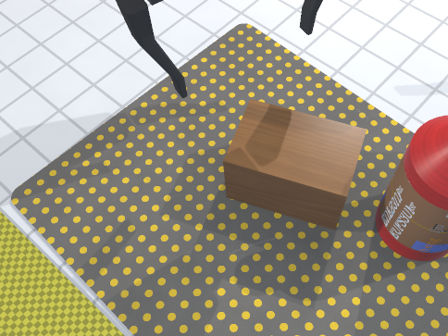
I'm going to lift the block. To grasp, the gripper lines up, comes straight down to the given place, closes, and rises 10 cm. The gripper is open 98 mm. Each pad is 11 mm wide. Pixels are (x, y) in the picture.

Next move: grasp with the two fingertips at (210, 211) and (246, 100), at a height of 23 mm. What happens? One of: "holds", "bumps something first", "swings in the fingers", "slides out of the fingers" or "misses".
slides out of the fingers
